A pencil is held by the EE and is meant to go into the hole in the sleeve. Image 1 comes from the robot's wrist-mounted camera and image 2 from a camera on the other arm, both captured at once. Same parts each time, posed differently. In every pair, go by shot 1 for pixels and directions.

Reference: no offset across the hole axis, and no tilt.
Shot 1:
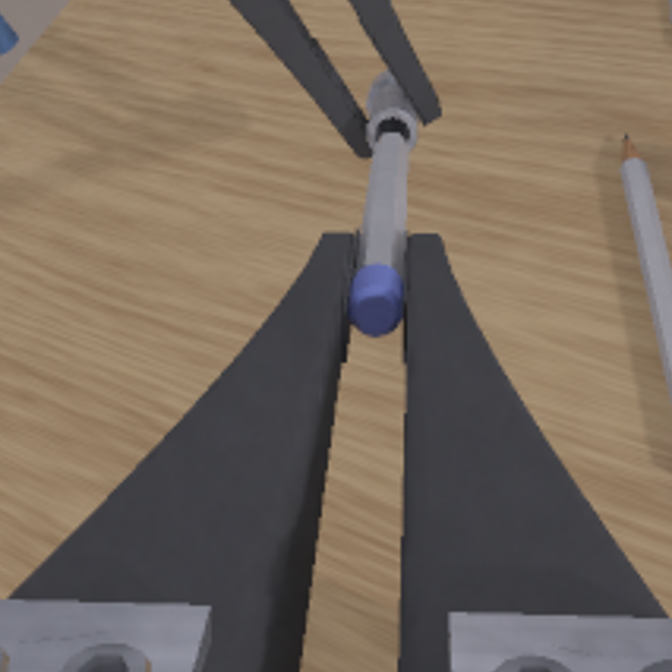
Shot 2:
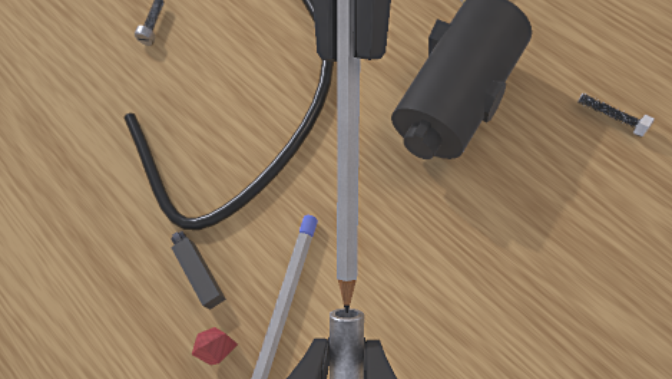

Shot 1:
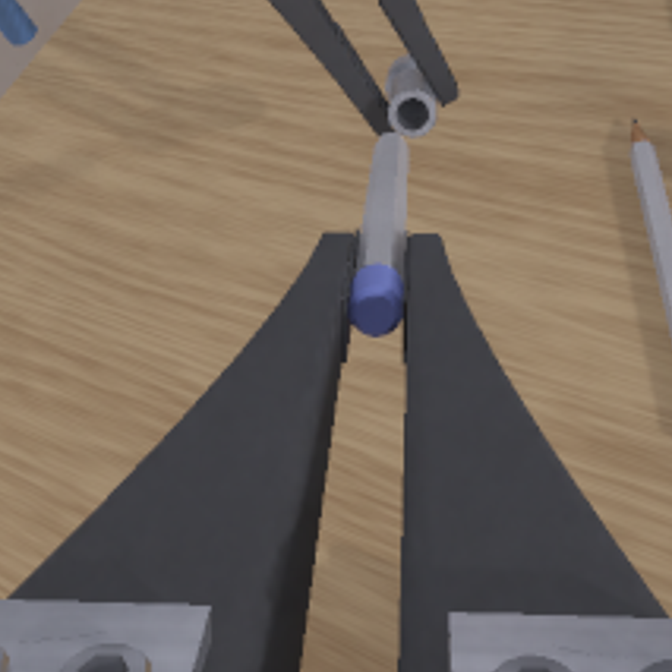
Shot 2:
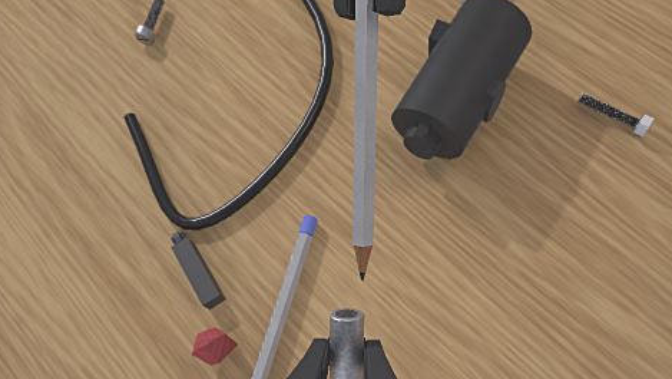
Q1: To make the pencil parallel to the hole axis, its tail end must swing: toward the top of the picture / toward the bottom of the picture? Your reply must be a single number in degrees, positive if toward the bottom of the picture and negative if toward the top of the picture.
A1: 0.0

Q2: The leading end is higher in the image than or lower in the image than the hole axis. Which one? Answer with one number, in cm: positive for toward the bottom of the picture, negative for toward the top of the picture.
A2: 0.22

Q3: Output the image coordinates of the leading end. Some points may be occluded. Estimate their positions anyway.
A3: [392, 134]

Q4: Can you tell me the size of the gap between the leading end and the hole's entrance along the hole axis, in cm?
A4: 1.18 cm

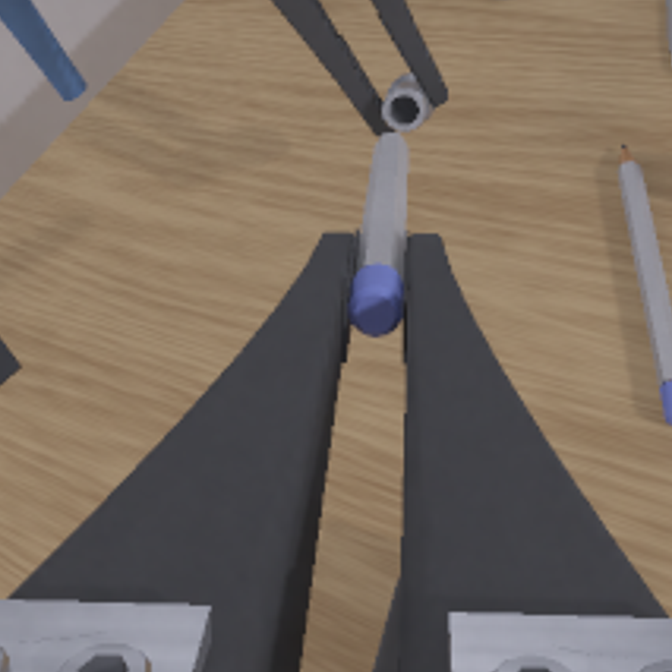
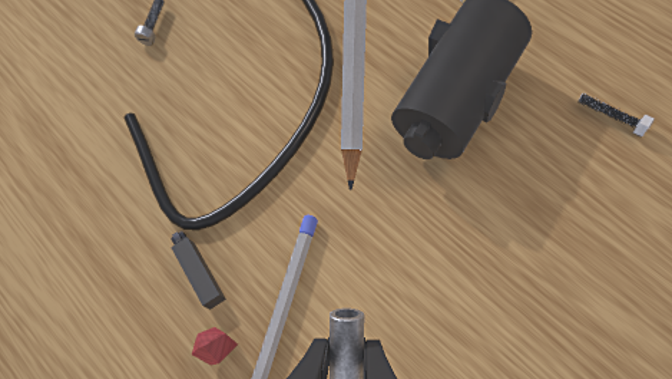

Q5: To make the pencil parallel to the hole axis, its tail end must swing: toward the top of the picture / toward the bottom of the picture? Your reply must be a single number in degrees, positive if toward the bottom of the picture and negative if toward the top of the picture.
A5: -6.8

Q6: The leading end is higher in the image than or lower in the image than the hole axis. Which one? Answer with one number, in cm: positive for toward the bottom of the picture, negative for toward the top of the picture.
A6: 0.17

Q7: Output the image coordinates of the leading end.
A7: [392, 134]

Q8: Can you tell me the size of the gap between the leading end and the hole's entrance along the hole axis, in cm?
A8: 4.08 cm

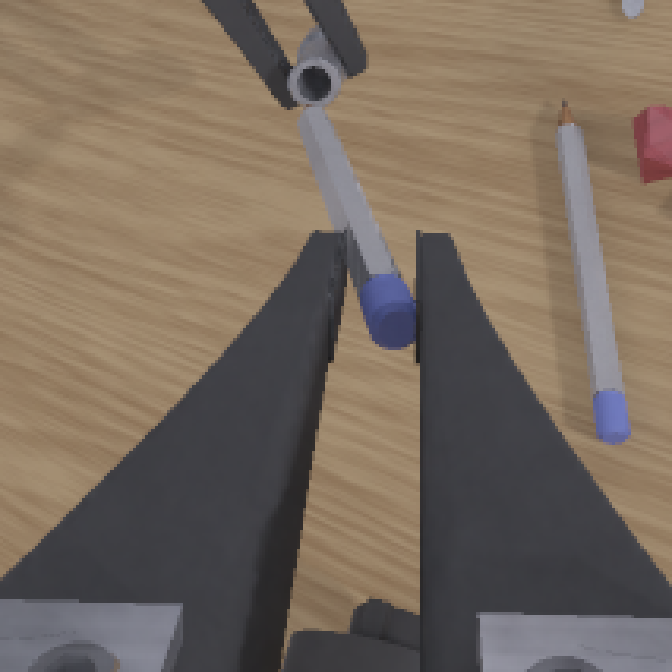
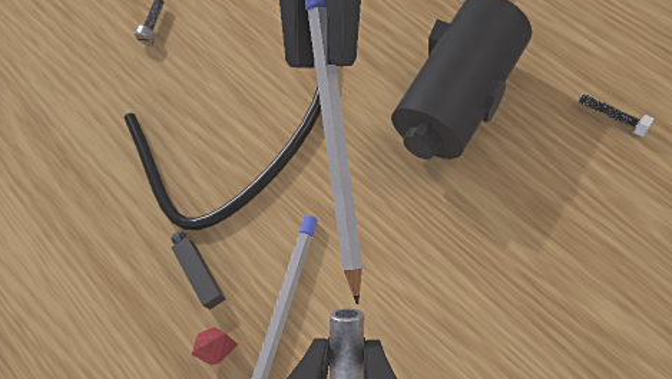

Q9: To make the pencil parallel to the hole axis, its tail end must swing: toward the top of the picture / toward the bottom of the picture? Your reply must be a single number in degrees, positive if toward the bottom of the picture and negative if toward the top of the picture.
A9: -4.6

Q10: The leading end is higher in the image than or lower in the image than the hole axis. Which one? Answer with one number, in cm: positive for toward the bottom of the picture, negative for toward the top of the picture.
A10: 0.45

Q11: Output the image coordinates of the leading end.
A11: [307, 105]

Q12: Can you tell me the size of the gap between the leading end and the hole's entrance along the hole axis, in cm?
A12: 0.23 cm

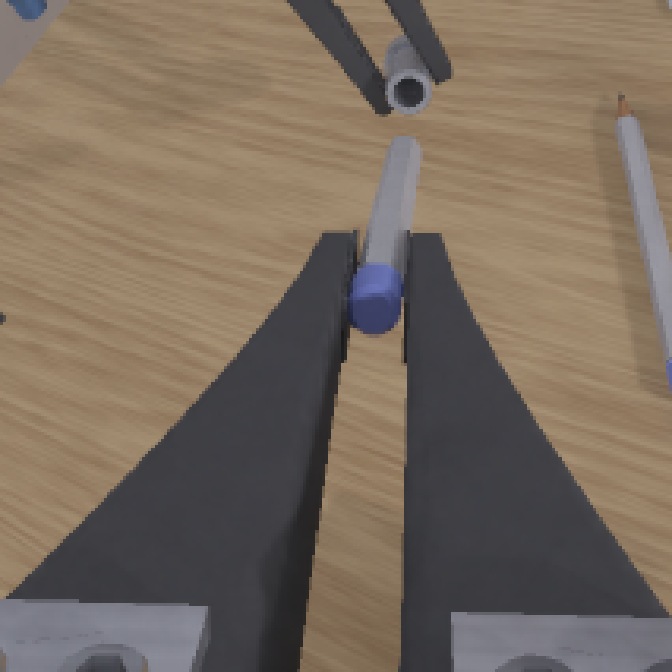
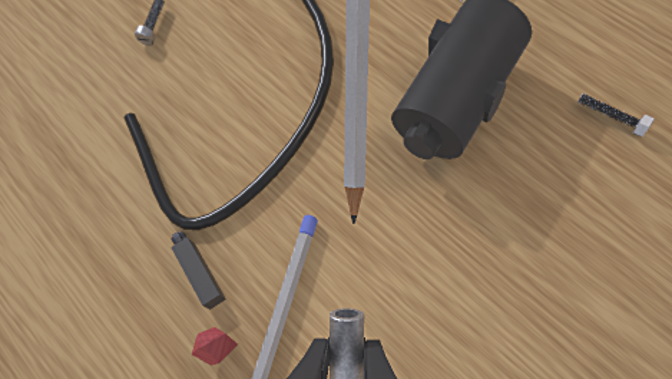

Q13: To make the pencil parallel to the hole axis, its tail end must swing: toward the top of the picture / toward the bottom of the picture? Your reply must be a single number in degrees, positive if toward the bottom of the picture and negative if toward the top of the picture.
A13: 2.2

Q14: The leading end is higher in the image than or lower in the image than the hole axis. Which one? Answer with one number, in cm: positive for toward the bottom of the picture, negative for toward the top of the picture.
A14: 0.35

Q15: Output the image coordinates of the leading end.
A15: [407, 137]

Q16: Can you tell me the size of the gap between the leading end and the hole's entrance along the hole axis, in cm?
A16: 2.99 cm

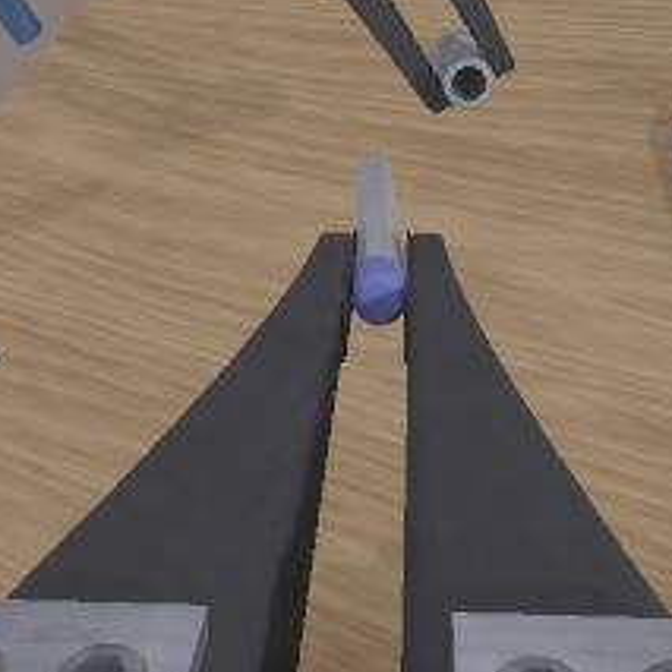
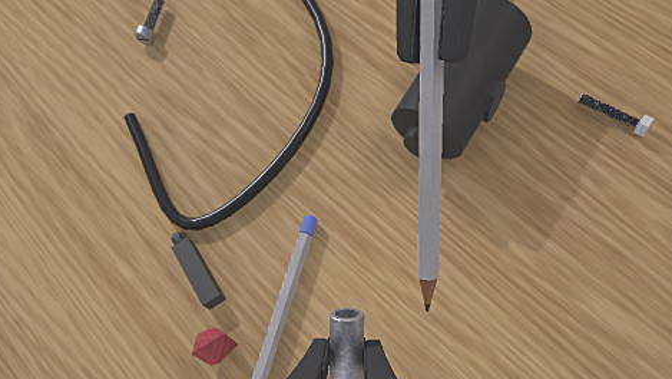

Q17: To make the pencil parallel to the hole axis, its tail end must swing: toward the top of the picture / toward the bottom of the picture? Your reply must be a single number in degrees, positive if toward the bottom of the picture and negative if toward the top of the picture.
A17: 2.0

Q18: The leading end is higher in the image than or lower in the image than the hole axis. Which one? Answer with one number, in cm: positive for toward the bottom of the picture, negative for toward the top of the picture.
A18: 1.67

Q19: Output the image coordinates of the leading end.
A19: [373, 156]

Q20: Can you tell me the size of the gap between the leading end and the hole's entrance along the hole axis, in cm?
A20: 0.02 cm
